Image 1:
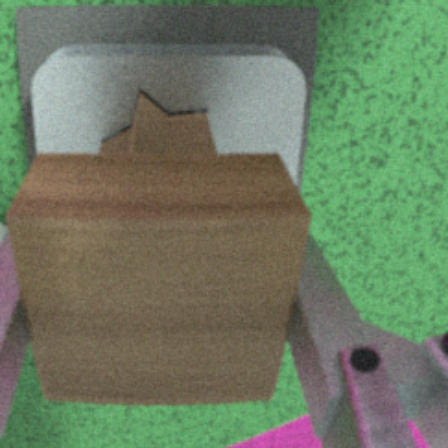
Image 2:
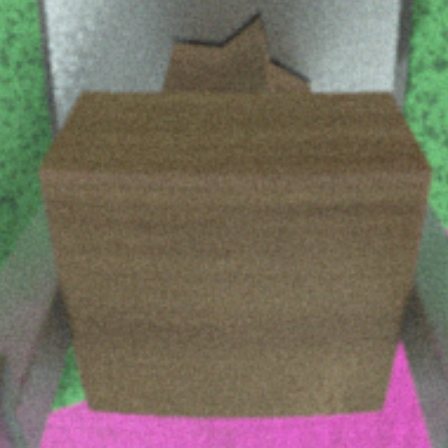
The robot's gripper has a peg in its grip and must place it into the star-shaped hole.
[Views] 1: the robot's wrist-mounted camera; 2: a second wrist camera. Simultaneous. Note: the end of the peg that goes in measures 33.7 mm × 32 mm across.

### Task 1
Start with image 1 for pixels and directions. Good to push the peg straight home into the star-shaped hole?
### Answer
Yes. It's lined up and straight, so push it straight in.
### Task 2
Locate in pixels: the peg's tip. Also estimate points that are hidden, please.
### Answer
(158, 143)
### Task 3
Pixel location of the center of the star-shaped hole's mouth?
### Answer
(159, 141)
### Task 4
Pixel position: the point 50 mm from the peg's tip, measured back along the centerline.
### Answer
(158, 237)
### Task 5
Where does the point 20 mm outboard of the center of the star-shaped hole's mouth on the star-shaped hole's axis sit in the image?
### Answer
(159, 171)
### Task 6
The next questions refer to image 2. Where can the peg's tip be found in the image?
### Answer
(235, 82)
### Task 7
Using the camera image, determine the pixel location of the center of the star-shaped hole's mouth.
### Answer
(235, 80)
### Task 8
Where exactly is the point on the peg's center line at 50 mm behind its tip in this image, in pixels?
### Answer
(235, 201)
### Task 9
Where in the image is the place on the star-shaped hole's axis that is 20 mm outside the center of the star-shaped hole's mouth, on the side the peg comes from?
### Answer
(234, 118)
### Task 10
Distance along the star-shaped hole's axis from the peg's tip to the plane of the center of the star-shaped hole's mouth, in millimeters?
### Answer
1.2 mm
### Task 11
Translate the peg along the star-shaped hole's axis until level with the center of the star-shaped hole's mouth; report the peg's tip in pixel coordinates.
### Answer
(235, 80)
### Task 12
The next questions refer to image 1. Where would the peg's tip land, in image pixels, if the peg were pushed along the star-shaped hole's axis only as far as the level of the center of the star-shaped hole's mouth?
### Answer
(158, 141)
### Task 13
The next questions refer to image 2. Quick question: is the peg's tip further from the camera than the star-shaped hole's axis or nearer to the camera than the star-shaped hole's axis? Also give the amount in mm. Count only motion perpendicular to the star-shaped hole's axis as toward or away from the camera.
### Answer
0.0 mm
